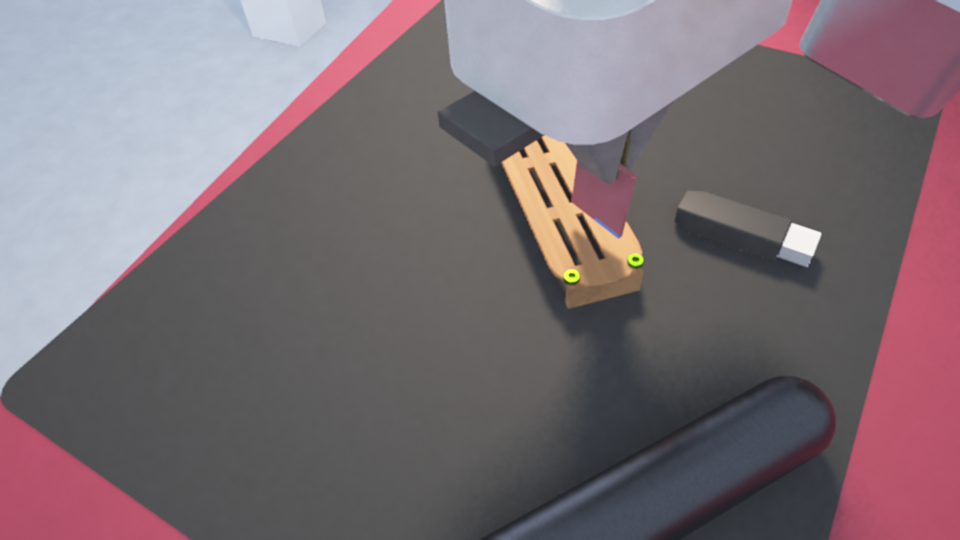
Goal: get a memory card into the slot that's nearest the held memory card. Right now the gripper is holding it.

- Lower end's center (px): [596, 219]
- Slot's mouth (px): [590, 235]
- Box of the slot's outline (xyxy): [575, 212, 607, 260]
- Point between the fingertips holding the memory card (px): [606, 168]
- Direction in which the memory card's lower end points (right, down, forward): [0.02, 0.59, 0.81]
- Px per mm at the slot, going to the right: 2.7
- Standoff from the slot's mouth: 7.3 mm
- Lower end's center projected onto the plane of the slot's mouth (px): [594, 232]
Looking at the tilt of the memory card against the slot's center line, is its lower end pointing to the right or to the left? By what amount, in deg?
3 degrees left
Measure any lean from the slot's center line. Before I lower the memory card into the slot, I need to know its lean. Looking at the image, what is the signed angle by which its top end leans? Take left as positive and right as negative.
-3°
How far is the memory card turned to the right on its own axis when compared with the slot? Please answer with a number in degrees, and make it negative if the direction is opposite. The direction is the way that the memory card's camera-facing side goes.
25
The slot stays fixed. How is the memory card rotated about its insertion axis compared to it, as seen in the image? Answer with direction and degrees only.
counterclockwise 25 degrees
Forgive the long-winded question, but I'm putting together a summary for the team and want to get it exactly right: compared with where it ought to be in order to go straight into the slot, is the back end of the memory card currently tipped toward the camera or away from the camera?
Toward
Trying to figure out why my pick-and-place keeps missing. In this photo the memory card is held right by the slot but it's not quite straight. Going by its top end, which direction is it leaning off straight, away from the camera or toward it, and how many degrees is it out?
Toward the camera, 3°
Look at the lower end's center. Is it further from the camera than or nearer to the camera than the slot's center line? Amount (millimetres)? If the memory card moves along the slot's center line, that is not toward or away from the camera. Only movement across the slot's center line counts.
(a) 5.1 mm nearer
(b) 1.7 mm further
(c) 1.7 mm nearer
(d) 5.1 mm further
b
